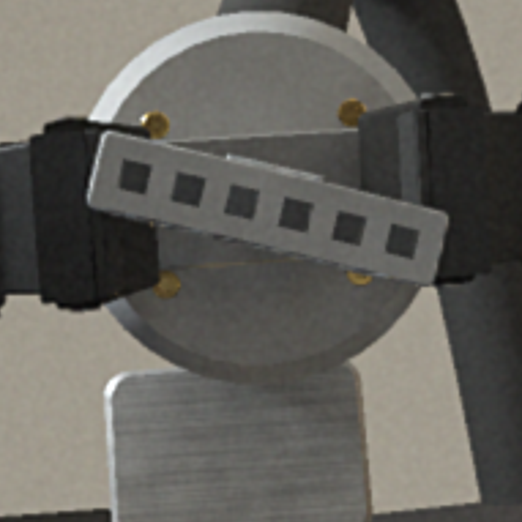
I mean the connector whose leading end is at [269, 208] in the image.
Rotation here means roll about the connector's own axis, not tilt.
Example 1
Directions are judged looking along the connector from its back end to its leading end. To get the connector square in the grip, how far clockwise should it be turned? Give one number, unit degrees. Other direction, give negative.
17
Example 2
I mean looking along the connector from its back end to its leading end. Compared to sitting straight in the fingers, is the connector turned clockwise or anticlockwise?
Anticlockwise
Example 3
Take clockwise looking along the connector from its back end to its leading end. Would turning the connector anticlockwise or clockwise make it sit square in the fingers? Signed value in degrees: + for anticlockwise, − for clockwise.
-17
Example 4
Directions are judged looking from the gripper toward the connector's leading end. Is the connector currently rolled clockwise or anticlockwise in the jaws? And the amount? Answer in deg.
Anticlockwise, 17°
